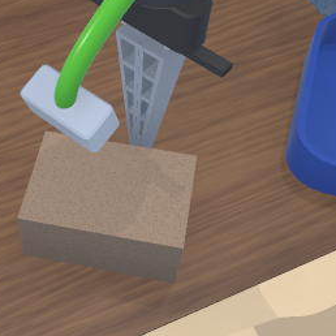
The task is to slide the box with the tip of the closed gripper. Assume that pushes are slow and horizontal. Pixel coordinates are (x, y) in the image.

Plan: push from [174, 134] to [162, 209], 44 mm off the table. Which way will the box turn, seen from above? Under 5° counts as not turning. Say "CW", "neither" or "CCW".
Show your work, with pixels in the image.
In the image, it goes mostly down.
The center of mass is at [109, 206]. Projected to the push's height, it's at [109, 191].
The push's line passes right of the center of mass.
Pushing down, right of the center of mass, turns it clockwise.
Answer: CW
